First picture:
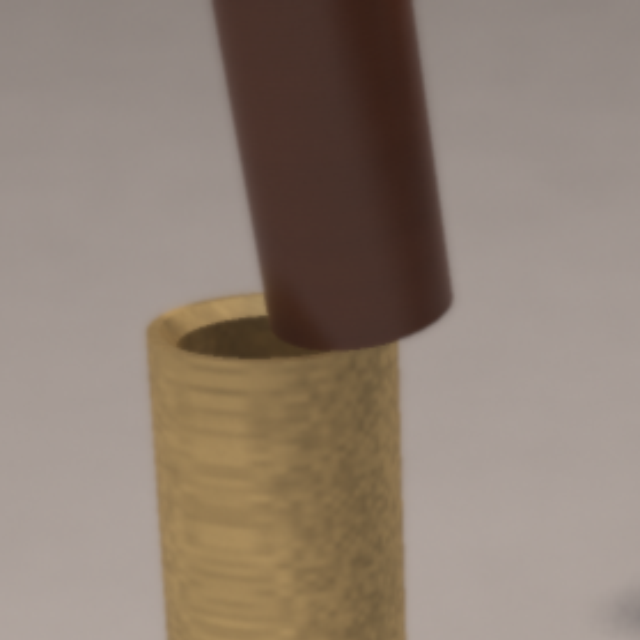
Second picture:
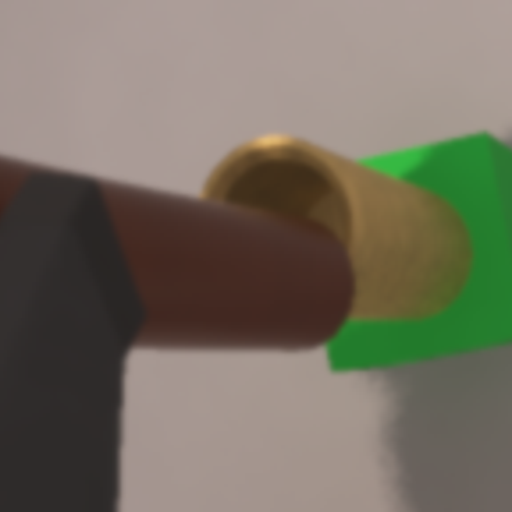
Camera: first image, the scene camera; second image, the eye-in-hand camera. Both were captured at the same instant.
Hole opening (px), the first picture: (272, 325)
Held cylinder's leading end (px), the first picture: (361, 308)
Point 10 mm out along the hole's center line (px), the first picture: (267, 233)
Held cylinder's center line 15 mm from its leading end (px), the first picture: (340, 175)
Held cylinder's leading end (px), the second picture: (296, 284)
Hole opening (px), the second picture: (275, 225)
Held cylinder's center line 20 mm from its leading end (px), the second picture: (215, 276)
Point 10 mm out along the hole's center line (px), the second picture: (248, 219)
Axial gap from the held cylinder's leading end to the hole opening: 2 mm
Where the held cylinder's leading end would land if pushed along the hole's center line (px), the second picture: (301, 284)
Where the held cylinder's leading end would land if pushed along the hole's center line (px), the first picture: (361, 327)
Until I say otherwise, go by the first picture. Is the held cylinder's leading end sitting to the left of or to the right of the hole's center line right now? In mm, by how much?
10 mm right
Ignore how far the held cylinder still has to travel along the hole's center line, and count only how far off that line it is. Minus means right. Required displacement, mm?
10 mm
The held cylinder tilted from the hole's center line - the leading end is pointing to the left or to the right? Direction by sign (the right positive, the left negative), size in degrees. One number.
7
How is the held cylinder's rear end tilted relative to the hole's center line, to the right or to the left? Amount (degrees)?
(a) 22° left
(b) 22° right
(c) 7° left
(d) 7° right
c
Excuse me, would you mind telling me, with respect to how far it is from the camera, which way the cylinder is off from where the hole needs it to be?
Too near the camera
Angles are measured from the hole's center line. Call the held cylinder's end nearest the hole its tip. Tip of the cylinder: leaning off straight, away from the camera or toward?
Away
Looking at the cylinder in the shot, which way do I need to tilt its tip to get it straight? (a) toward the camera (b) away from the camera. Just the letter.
a
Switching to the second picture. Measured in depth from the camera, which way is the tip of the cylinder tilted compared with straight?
Toward the camera
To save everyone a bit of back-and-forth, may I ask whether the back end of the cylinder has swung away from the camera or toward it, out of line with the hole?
Away
